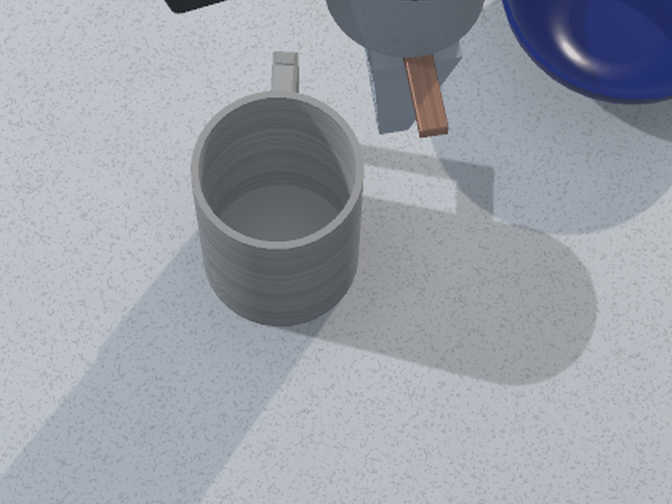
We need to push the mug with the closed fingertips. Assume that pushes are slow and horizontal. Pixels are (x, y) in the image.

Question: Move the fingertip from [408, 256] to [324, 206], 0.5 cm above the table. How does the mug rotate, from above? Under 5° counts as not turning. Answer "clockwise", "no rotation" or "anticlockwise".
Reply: anticlockwise
